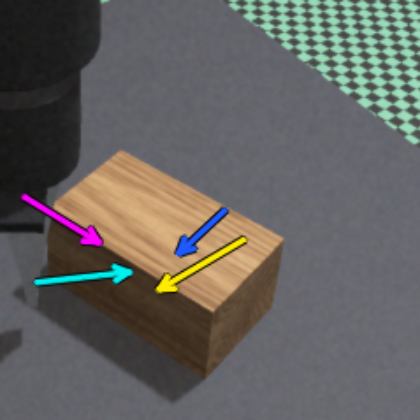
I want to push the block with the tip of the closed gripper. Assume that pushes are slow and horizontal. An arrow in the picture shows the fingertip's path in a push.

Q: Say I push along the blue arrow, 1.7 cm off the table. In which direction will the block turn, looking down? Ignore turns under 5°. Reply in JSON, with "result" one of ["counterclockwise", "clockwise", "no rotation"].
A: {"result": "no rotation"}
